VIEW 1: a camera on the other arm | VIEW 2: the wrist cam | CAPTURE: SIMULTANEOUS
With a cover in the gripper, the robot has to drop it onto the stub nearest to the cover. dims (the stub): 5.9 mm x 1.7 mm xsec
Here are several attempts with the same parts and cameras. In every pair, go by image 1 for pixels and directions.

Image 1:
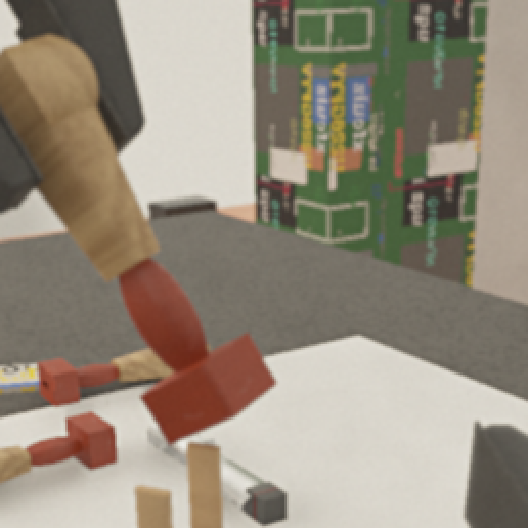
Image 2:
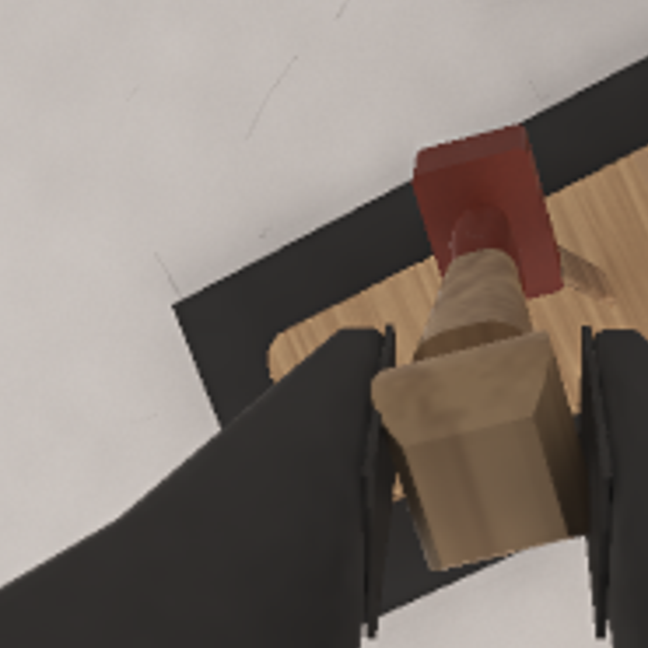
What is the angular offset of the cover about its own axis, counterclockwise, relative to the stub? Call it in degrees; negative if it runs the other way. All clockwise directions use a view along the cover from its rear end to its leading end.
-13

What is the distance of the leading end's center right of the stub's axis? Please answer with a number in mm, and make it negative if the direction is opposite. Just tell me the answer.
+3.3

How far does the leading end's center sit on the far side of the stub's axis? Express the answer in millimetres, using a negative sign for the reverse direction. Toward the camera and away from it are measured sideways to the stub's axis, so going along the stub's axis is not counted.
-1.6

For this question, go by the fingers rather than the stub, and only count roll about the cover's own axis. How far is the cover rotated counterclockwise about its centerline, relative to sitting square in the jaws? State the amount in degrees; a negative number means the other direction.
+16

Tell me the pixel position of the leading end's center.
(223, 415)

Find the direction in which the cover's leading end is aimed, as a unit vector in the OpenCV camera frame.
[0.51, 0.85, 0.09]

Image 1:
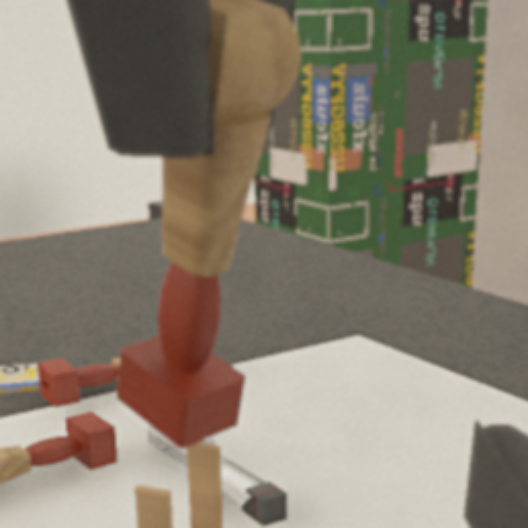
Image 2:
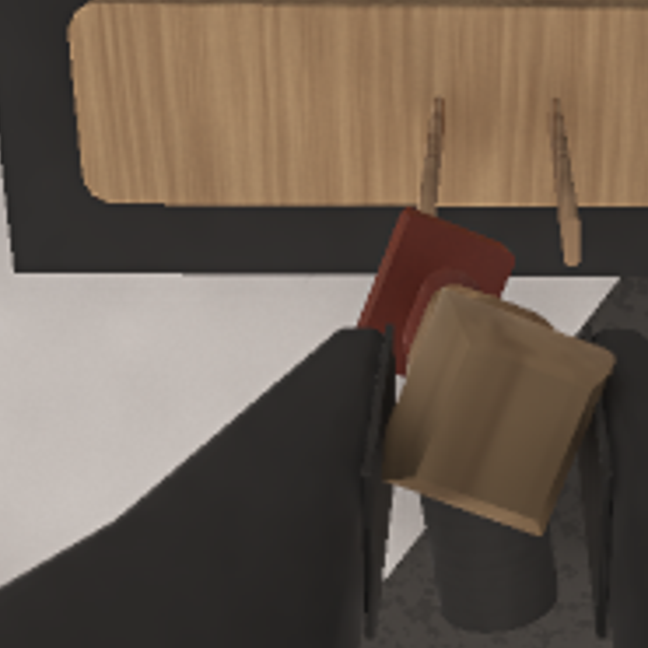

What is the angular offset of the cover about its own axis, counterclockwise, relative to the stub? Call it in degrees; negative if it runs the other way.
-23

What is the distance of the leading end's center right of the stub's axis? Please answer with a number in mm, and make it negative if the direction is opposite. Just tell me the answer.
-4.0

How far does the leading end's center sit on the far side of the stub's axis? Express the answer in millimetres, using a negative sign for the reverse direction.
+1.2

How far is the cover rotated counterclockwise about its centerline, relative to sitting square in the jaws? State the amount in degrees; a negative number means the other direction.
-22

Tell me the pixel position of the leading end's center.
(176, 412)

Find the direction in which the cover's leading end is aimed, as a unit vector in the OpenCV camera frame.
[-0.11, 0.84, 0.54]

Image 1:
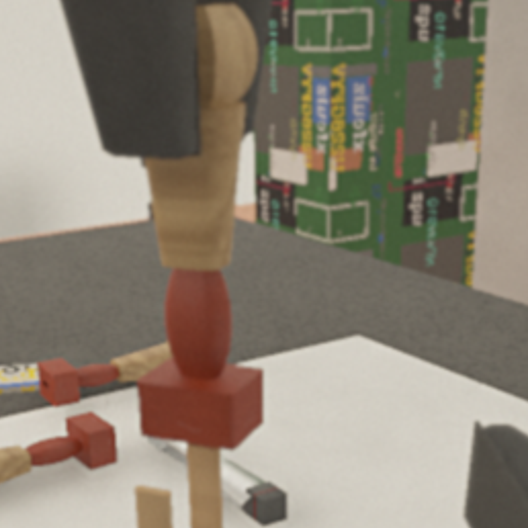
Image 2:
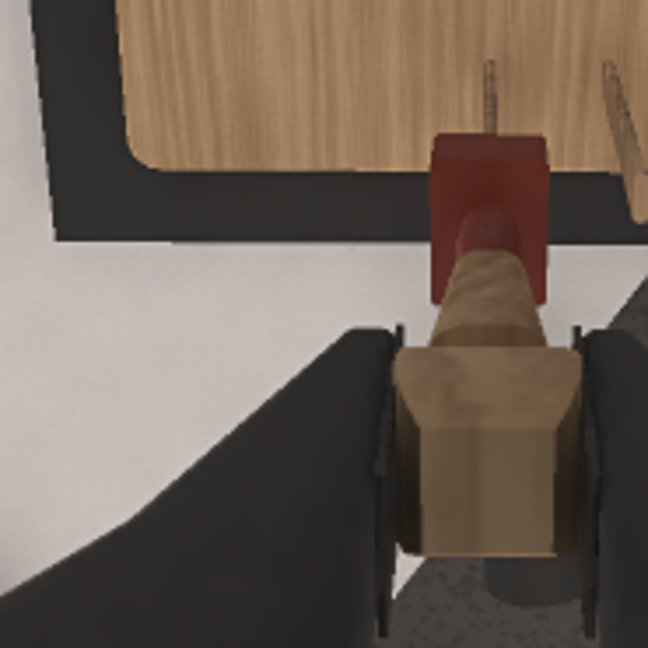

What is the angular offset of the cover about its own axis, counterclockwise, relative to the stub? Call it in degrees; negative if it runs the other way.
0

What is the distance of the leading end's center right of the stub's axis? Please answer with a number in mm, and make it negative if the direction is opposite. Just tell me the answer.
0.0

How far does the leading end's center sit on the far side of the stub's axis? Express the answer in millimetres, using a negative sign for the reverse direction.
0.0

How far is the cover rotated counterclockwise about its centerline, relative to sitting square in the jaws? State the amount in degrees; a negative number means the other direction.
0

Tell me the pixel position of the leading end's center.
(202, 429)

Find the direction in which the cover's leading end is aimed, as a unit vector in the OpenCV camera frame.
[0.04, 0.94, 0.35]

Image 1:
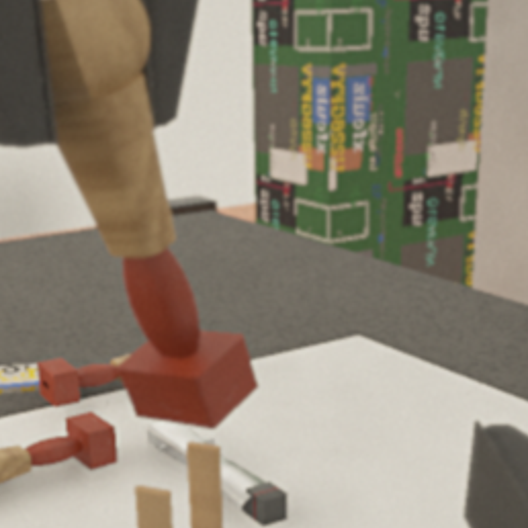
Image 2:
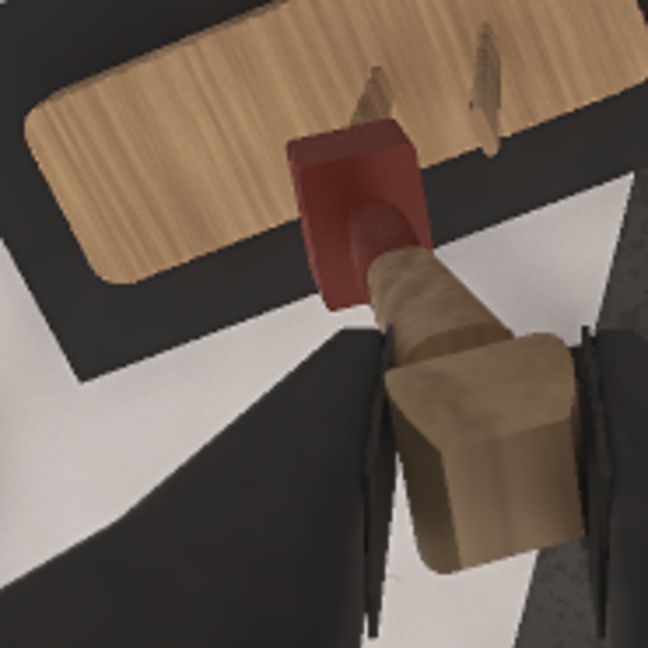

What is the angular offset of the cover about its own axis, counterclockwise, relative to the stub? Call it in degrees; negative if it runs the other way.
-14

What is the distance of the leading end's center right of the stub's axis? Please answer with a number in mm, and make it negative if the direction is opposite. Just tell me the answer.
-0.7

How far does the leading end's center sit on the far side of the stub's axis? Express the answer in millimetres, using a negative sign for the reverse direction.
-1.9

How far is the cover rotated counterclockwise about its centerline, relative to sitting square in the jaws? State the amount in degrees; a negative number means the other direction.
+8

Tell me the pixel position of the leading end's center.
(197, 402)

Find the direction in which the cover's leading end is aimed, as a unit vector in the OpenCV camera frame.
[0.29, 0.84, 0.46]

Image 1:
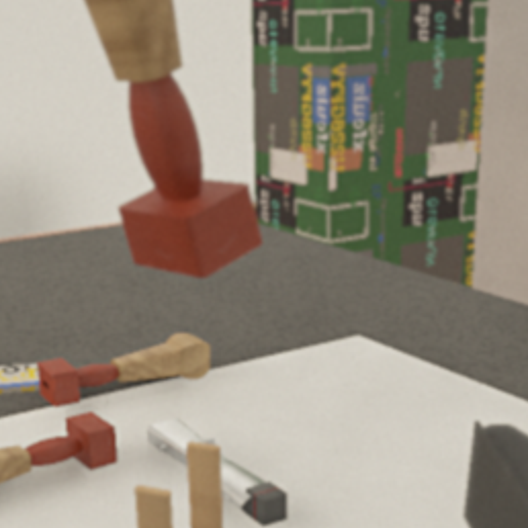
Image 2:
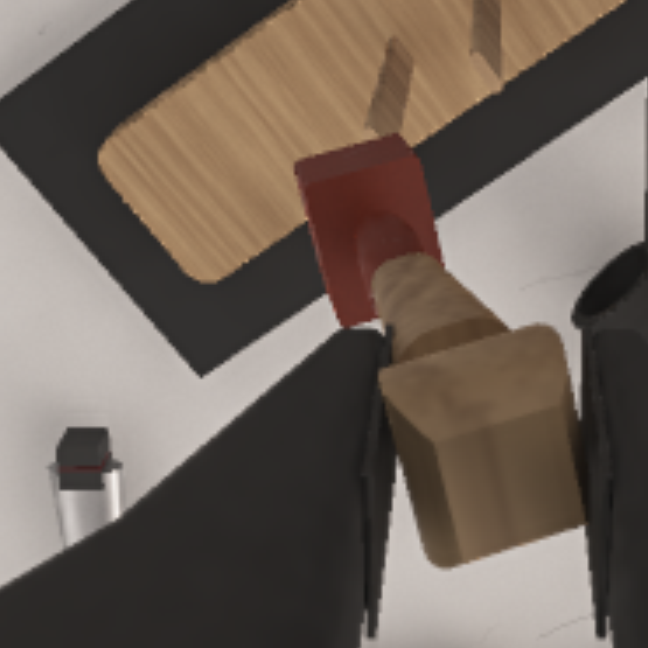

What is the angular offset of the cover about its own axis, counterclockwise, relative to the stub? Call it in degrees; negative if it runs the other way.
-24

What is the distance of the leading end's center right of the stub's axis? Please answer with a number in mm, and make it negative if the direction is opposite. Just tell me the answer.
+0.3

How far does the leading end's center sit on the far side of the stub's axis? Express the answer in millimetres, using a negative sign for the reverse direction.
-1.8

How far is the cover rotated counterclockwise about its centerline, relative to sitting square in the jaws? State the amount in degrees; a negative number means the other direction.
+12

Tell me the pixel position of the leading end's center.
(197, 254)

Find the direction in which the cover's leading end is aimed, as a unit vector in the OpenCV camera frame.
[0.25, 0.85, 0.46]
